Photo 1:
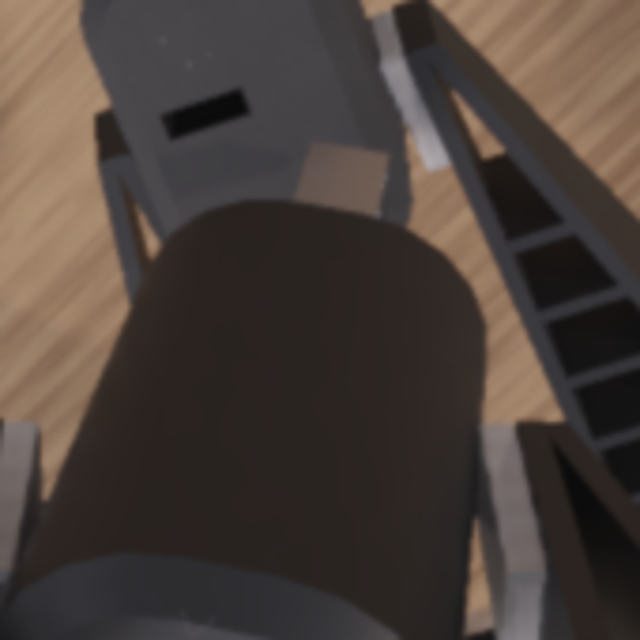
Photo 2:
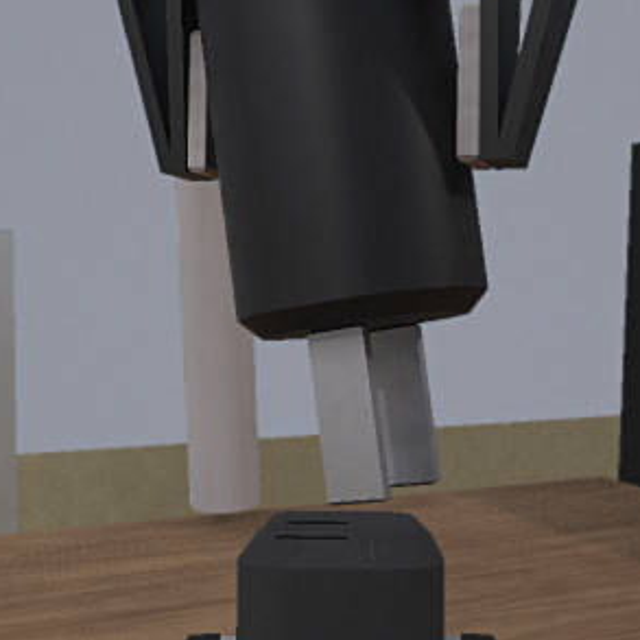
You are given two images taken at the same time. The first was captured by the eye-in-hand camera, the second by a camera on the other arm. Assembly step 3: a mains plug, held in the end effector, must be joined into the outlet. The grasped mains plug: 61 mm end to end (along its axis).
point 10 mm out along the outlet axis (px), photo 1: (226, 232)
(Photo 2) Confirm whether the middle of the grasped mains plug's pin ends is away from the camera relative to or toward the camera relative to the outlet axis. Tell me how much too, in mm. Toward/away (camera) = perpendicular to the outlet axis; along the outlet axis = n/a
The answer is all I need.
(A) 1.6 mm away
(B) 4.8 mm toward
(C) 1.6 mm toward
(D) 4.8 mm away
B
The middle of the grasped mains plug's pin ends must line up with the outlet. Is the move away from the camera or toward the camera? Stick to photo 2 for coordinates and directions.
away
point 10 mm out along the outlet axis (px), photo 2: (315, 437)
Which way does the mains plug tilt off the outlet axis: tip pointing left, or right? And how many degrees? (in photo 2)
right, 8°
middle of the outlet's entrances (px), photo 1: (232, 180)
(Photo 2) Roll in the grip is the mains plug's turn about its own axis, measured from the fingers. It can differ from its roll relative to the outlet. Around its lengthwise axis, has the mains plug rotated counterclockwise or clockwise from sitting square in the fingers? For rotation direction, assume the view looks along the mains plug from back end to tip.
clockwise
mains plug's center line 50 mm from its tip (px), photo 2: (326, 24)
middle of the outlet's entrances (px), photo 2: (314, 529)
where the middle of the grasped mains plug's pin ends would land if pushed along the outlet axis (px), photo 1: (339, 199)
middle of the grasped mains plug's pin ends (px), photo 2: (387, 493)
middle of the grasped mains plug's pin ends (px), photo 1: (339, 221)
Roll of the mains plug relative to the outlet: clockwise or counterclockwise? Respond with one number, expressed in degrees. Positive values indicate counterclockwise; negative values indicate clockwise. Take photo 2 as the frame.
-27
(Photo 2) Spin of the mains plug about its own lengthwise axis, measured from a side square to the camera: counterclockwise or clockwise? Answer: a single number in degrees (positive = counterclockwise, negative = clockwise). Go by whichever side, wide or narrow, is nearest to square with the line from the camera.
-27
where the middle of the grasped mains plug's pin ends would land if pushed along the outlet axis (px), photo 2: (387, 536)
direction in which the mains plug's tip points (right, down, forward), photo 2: [0.13, 0.99, -0.03]
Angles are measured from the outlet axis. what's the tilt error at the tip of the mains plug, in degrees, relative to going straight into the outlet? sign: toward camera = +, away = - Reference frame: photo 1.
+3°
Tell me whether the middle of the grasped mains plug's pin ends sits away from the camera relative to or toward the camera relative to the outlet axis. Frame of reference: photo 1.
away
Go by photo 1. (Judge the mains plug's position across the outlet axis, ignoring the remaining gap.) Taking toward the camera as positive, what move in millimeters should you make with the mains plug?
1.3 mm
